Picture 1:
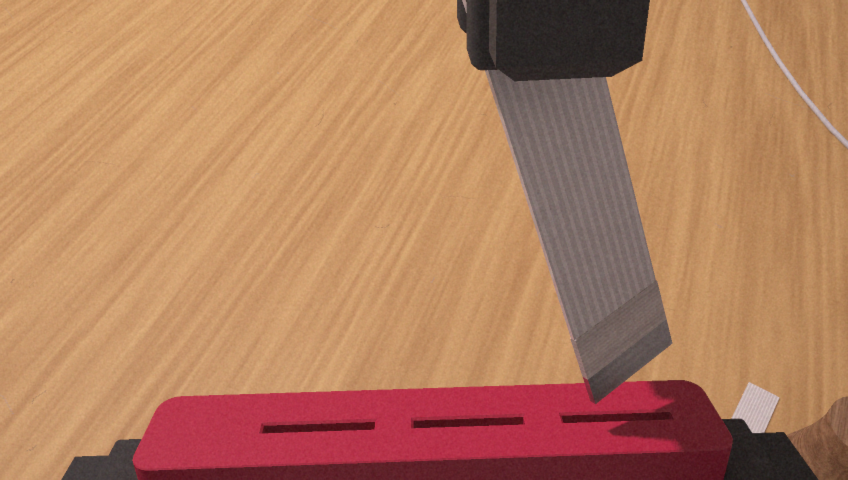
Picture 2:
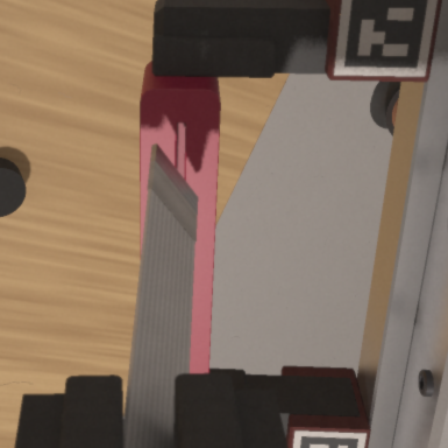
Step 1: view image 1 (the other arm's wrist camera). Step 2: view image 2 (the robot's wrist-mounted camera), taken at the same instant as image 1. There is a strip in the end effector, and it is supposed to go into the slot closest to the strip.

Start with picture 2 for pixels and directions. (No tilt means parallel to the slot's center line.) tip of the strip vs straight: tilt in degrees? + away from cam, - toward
-19°

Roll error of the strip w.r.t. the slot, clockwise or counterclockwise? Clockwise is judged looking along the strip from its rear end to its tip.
counterclockwise

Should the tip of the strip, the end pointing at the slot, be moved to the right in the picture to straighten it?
No

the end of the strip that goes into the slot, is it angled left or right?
right

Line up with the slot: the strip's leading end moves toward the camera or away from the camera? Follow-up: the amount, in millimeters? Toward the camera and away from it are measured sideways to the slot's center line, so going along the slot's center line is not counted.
away, 1.4 mm

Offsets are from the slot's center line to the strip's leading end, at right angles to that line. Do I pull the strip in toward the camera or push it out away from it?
Push it out away from the camera, 1.4 mm.
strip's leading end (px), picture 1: [632, 371]
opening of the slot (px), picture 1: [617, 415]
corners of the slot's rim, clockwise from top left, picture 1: [561, 413], [670, 410], [674, 417], [563, 421]
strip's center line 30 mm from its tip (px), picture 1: [573, 162]
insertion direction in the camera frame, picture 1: [0.01, 0.89, 0.45]
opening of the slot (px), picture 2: [180, 162]
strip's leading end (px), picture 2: [175, 171]
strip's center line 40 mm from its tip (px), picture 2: [159, 390]
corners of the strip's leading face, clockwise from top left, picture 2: [151, 145], [156, 143], [198, 197], [193, 198]
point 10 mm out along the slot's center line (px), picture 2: [180, 188]
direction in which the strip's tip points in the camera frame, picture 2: [0.08, -0.71, 0.70]
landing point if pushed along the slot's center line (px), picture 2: [176, 155]
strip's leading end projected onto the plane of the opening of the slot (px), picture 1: [626, 411]
